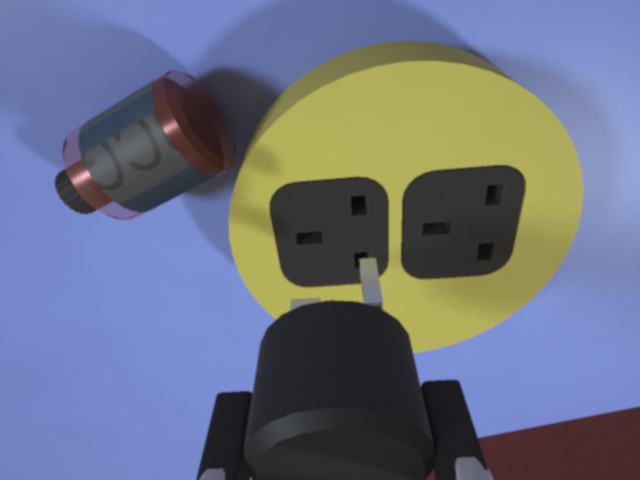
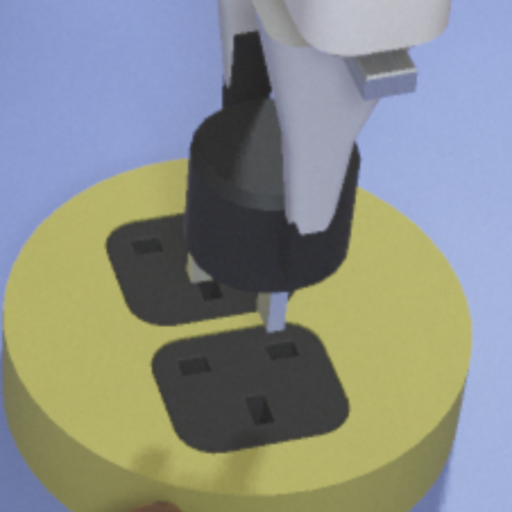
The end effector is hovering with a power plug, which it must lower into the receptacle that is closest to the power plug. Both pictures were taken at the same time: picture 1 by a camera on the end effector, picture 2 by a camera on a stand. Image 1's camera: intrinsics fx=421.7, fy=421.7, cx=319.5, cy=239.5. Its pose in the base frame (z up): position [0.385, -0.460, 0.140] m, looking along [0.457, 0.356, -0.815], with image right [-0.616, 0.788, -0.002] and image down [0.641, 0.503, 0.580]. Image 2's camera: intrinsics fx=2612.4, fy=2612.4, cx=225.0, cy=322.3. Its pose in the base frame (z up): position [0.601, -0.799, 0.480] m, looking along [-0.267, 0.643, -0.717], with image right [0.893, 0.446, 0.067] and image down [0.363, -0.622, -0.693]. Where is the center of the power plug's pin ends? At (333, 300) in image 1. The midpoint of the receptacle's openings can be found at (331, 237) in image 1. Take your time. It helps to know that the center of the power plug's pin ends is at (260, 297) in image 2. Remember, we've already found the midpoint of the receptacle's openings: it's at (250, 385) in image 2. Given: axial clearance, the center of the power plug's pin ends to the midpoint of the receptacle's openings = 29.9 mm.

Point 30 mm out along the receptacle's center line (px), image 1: (333, 300)
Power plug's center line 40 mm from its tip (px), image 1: (338, 442)
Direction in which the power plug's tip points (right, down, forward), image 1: [0.00, -0.58, 0.82]
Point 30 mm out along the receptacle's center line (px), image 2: (259, 296)
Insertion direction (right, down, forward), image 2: [-0.07, 0.69, 0.72]
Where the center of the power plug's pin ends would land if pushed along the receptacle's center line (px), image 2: (250, 385)
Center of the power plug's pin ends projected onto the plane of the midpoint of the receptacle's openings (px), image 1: (331, 237)
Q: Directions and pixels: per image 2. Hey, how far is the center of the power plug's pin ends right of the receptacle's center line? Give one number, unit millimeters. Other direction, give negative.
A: 0.1
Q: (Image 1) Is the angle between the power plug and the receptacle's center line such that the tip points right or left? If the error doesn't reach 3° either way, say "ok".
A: ok
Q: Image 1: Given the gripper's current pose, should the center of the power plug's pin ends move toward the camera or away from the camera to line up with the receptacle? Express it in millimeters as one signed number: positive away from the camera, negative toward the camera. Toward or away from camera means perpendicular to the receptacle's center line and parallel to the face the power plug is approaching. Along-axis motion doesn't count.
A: -0.1
